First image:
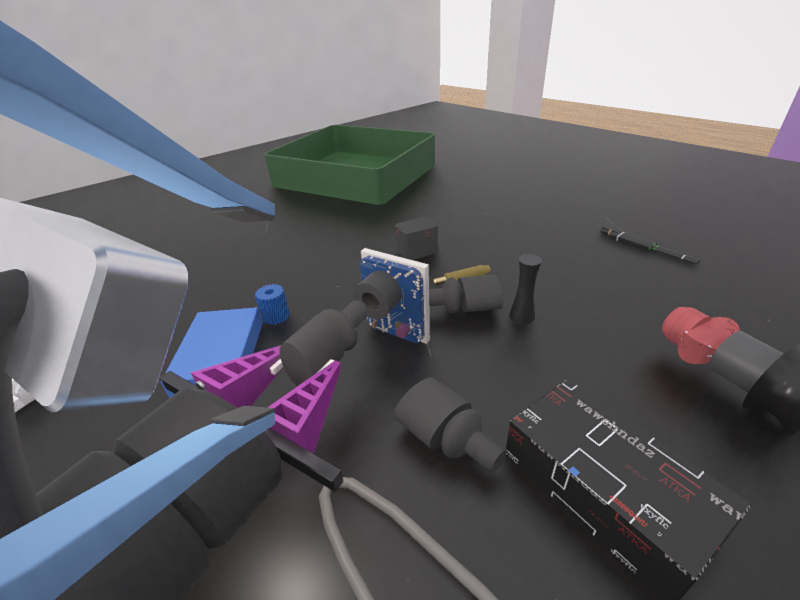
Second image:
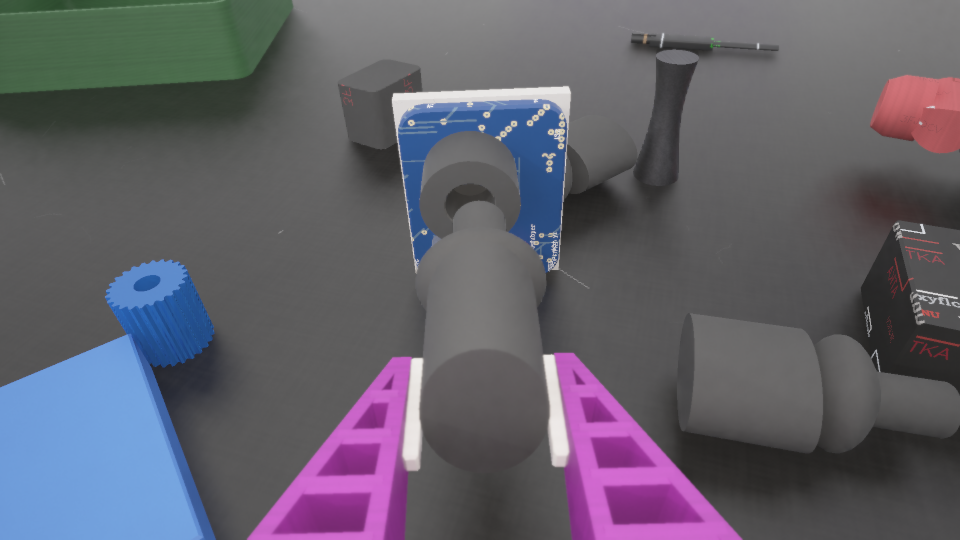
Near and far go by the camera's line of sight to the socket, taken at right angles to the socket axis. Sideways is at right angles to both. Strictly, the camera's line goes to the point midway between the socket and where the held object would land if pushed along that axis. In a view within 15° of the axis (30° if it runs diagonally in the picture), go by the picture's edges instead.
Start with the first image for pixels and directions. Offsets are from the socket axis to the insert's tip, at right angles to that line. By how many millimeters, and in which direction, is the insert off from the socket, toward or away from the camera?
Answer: 4.7 mm toward the camera

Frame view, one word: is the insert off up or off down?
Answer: up
